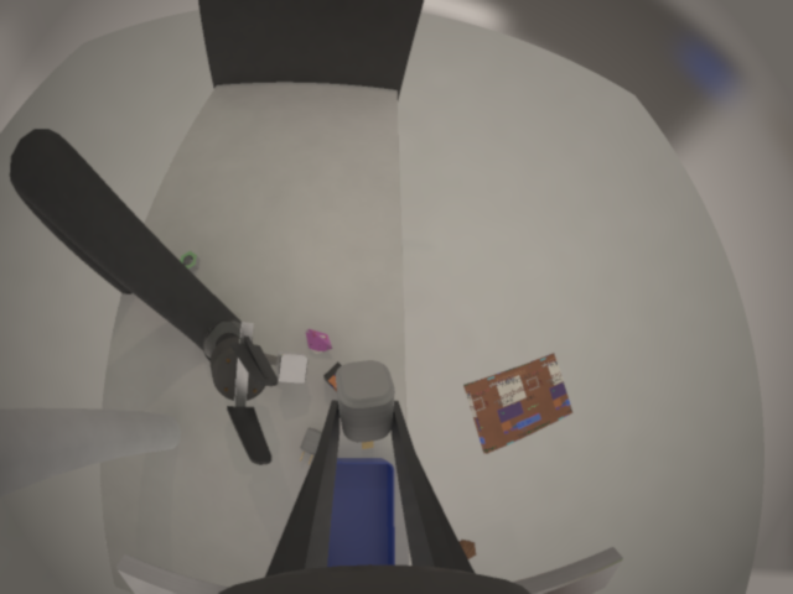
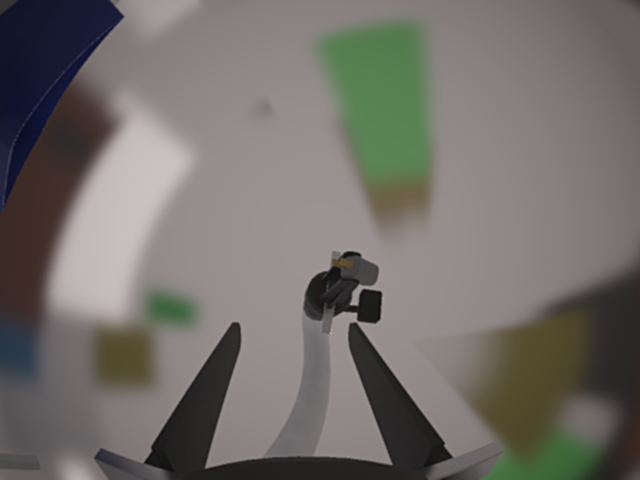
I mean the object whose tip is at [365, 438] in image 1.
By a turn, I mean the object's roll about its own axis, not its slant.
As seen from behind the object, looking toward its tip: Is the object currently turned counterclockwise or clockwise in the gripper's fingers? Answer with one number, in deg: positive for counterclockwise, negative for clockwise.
10
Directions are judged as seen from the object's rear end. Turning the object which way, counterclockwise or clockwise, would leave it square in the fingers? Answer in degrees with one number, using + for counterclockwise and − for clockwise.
-10
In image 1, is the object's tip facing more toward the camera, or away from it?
Away
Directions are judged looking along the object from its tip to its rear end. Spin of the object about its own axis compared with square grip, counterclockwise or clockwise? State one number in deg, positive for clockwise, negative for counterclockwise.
10
